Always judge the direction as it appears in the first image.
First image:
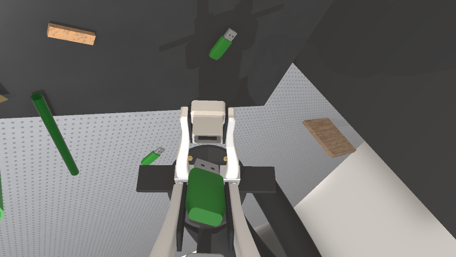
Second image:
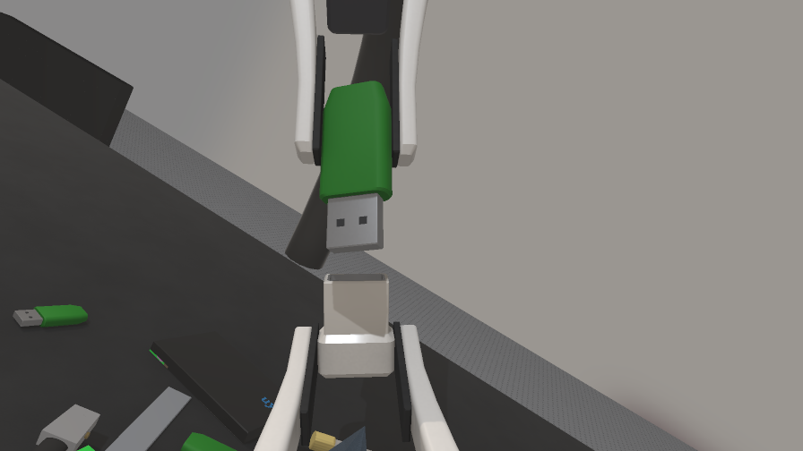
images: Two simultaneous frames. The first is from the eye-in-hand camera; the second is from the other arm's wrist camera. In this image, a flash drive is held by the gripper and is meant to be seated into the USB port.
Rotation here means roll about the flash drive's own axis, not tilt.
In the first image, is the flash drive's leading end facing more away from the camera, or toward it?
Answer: Away
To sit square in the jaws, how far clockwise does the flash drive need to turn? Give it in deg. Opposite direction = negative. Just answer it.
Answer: -20
